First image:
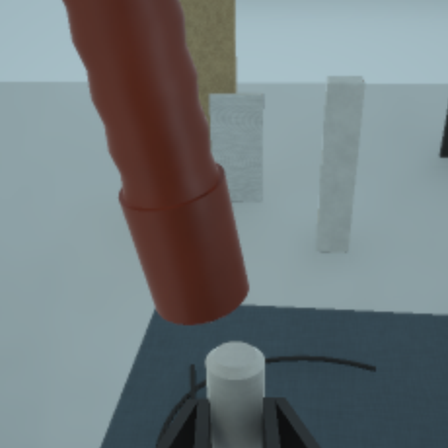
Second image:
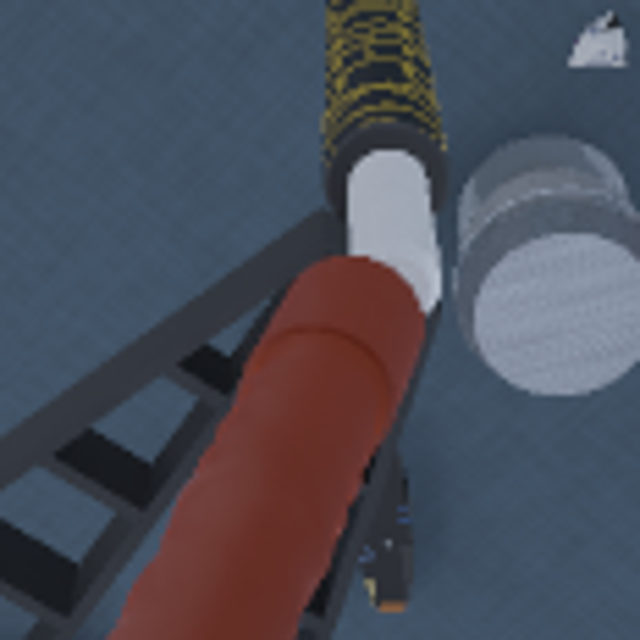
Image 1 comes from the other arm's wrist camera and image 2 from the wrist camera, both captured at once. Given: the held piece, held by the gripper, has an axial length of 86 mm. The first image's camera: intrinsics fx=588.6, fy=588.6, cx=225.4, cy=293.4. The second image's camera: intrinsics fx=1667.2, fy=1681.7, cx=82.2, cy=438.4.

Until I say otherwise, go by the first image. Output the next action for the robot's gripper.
Tilt the held piece's rear end 9.9° to the right and 4.9° away from the viewer, pivoting on its leading end. Move the held piece 4.4 mm to the right and 1.2 mm away from the viewer. Then push it straight on.

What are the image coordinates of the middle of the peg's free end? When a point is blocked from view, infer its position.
(235, 354)

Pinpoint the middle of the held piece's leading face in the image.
(202, 295)

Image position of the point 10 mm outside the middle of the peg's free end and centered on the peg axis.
(234, 297)

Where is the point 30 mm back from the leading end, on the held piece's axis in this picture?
(142, 78)

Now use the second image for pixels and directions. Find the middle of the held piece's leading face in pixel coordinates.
(353, 321)

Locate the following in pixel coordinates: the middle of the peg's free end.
(396, 288)

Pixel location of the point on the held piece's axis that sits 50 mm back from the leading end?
(222, 596)

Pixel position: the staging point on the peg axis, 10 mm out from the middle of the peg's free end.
(400, 329)

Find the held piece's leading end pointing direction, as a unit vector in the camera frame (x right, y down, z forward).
[0.32, -0.43, 0.84]

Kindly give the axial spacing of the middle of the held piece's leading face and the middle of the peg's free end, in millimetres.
11.3 mm

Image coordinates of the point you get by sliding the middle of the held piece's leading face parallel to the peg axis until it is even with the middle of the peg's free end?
(352, 275)

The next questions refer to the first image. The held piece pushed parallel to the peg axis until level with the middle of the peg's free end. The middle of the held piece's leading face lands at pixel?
(205, 360)
